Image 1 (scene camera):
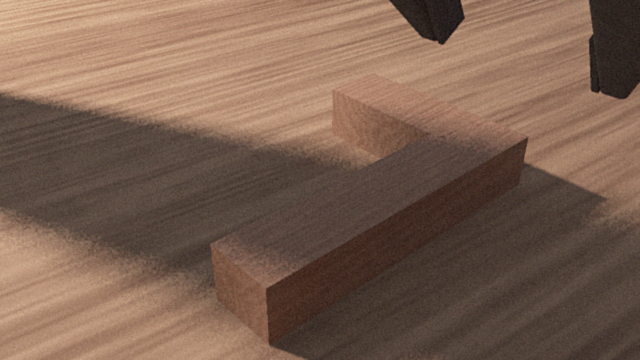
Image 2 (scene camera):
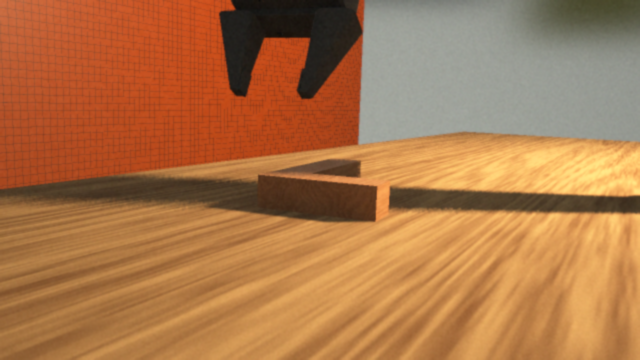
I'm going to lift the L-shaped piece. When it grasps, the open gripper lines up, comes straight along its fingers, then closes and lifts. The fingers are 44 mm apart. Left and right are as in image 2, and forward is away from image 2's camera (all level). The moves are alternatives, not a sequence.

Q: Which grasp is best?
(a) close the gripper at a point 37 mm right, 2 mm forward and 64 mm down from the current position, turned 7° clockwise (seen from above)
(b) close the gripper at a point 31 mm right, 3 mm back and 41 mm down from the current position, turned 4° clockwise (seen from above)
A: (a)

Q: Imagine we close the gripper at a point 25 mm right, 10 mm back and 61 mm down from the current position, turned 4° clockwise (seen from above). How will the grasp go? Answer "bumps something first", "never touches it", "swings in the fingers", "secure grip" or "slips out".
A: secure grip

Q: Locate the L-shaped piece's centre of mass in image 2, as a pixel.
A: (322, 185)

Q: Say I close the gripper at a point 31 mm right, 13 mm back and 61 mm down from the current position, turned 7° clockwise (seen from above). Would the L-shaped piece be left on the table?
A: No.

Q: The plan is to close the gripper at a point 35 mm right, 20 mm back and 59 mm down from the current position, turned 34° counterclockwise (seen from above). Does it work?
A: No

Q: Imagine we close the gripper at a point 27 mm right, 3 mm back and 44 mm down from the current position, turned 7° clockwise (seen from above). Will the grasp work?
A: No.

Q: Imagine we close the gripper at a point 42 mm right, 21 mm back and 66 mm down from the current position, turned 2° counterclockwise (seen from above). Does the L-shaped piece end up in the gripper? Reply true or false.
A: false

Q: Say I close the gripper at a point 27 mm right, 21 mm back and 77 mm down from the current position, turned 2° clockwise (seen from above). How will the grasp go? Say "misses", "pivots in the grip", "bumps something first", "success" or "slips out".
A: bumps something first

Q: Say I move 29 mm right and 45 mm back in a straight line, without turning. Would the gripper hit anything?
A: No
